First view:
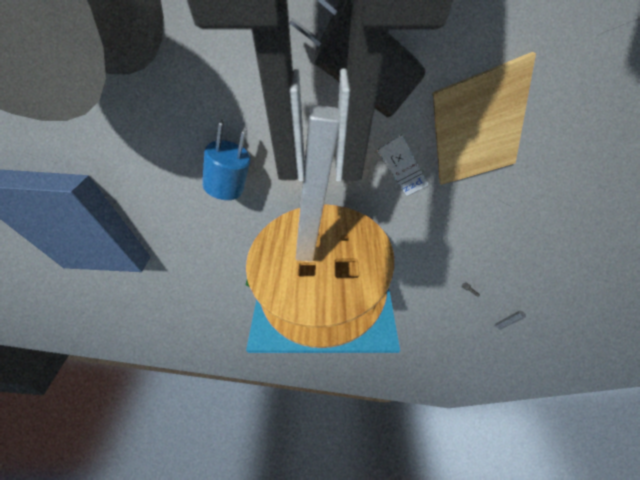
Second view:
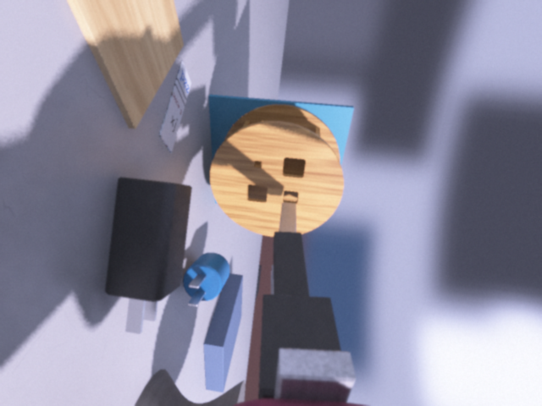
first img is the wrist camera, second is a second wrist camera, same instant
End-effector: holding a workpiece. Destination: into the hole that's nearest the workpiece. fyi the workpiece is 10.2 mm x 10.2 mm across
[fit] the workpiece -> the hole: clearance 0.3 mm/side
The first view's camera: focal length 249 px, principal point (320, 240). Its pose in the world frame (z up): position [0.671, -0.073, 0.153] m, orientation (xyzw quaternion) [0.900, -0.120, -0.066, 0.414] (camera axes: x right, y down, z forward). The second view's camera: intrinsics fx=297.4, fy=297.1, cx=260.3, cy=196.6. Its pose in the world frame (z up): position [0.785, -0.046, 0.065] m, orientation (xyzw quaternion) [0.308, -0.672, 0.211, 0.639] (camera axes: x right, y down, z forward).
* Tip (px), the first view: (304, 254)
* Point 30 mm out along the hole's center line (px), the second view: (287, 223)
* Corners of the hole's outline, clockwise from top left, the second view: (283, 190), (298, 192), (296, 204), (282, 202)
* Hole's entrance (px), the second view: (290, 197)
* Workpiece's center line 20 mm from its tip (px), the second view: (287, 223)
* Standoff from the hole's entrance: 14.9 mm
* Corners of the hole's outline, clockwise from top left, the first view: (299, 261), (315, 261), (315, 275), (297, 276)
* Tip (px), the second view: (288, 209)
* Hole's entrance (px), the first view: (307, 268)
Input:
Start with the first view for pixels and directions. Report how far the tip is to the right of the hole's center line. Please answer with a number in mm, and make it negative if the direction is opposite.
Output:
0.1
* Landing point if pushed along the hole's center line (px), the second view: (290, 197)
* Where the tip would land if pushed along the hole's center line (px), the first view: (307, 268)
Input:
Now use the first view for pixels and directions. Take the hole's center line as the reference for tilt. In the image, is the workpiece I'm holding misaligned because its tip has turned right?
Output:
No
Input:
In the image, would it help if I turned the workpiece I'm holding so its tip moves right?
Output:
Yes
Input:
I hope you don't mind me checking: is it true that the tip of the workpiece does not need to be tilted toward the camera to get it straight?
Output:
No
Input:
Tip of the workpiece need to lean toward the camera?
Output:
Yes
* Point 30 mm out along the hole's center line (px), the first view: (301, 237)
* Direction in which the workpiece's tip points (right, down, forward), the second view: [0.11, -0.40, 0.91]
